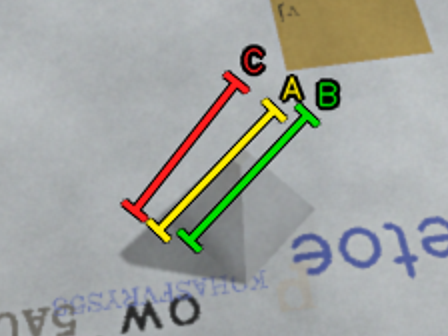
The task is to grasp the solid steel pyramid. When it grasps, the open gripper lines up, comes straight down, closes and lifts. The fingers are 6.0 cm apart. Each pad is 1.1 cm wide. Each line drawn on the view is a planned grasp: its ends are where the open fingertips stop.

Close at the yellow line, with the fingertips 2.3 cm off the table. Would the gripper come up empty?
No
